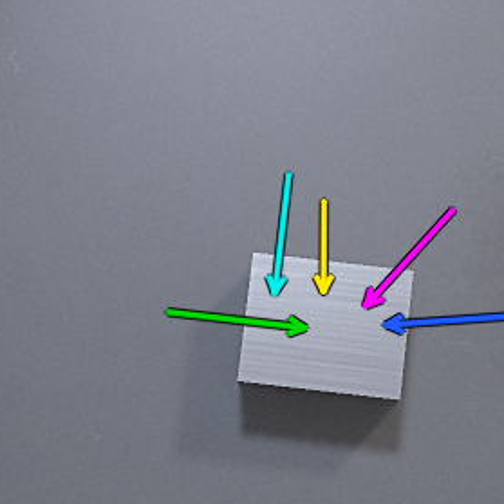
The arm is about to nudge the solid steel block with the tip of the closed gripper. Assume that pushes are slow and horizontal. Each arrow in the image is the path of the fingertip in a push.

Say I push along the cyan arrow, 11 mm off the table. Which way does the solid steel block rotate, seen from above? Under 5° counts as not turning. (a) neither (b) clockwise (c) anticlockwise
c
